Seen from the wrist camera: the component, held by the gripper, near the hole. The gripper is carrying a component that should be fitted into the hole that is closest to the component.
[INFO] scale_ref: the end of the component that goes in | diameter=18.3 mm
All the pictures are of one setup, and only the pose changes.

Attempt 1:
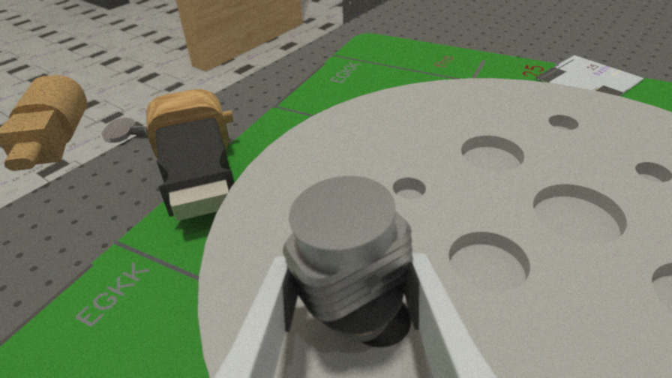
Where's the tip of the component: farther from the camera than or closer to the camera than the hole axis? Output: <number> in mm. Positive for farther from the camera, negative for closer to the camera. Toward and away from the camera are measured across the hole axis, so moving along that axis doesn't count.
-1.0
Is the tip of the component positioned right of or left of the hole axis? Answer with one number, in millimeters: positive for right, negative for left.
-5.8
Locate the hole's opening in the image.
[378, 318]
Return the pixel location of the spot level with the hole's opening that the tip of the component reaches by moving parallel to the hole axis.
[361, 320]

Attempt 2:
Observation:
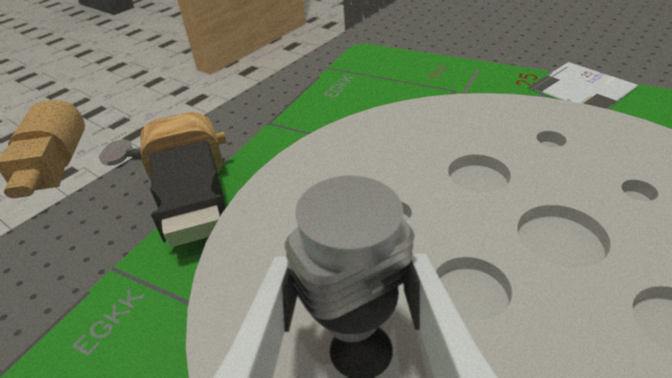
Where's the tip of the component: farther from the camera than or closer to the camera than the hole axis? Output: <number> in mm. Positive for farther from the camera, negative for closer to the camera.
+4.5
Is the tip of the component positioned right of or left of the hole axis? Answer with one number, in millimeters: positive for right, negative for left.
-2.4
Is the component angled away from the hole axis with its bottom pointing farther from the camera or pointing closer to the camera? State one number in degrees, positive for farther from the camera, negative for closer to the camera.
0
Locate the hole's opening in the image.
[361, 349]
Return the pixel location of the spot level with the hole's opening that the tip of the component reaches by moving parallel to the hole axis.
[353, 338]

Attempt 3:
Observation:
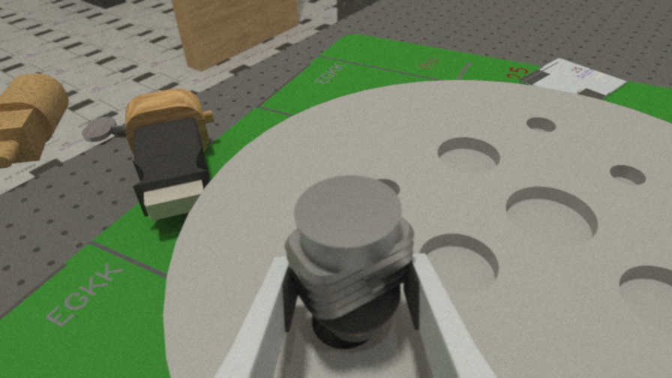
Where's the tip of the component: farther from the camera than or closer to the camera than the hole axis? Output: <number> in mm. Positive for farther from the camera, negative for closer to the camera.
0.0
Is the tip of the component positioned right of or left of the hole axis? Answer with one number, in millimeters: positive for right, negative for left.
+3.6
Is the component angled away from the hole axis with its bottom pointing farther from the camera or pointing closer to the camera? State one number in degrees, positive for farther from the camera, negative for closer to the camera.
0
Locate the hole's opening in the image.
[344, 319]
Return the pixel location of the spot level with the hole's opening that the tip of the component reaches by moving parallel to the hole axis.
[355, 319]

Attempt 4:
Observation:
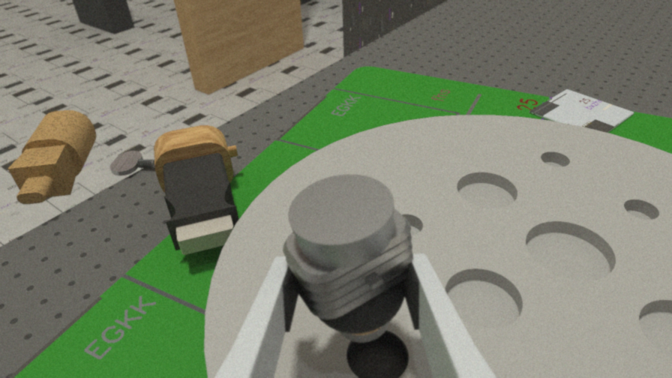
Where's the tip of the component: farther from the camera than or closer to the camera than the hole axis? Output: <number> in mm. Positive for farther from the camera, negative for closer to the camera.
+1.9
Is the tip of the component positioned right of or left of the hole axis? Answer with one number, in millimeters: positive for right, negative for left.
-5.1
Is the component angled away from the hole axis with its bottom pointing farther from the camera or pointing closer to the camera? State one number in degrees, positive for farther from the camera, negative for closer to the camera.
+1
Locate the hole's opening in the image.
[377, 354]
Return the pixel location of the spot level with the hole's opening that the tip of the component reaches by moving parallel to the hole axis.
[363, 349]

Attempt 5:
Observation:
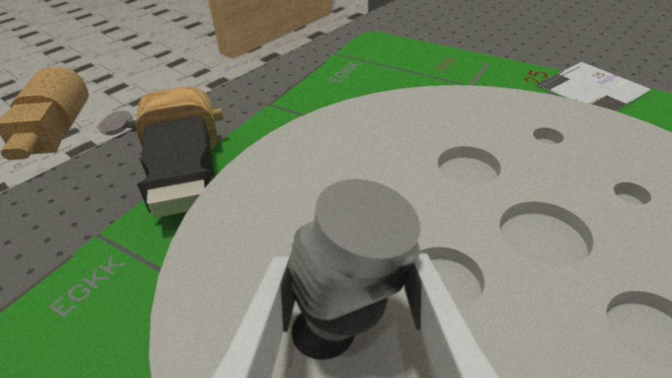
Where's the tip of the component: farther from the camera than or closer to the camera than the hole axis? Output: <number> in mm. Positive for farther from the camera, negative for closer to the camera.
+1.4
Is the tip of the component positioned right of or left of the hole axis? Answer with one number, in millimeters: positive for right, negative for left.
+3.3
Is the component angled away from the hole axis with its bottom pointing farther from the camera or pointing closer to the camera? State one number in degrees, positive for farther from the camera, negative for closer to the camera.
+3
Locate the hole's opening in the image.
[323, 330]
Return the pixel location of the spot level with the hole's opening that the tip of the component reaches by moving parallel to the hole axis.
[332, 325]

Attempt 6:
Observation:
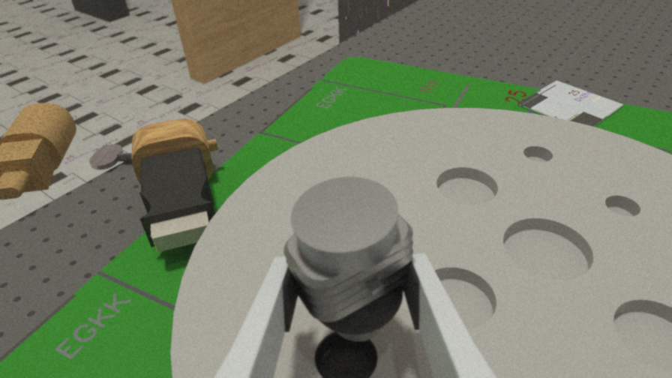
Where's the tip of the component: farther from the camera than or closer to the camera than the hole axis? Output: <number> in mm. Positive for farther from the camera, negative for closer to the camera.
+5.5
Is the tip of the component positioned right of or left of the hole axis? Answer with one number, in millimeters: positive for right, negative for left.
+4.8
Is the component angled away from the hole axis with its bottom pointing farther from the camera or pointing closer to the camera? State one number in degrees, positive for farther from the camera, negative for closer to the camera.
+2
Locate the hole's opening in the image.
[346, 356]
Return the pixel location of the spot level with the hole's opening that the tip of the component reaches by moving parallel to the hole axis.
[359, 342]

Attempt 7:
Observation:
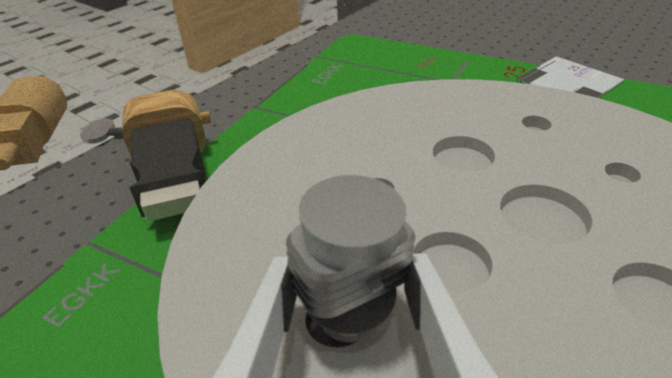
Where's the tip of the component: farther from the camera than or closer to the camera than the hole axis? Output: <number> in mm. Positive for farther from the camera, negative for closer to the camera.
-0.9
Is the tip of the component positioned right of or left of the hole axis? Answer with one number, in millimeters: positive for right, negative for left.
+3.4
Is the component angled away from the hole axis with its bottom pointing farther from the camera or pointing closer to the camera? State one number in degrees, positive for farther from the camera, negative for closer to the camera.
0
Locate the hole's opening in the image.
[337, 318]
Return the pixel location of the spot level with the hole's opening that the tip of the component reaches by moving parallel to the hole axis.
[347, 320]

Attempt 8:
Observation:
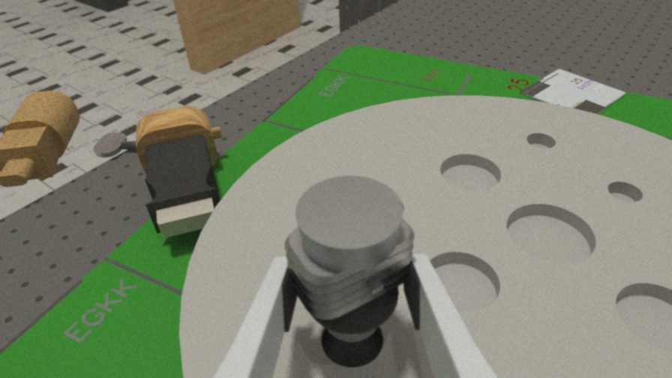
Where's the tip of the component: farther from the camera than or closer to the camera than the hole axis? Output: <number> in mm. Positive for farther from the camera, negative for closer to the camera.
0.0
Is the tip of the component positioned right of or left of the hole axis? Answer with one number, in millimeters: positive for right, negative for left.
0.0
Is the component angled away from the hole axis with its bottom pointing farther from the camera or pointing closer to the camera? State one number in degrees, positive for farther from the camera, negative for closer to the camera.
0
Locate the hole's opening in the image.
[352, 338]
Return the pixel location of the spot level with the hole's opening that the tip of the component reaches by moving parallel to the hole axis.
[352, 338]
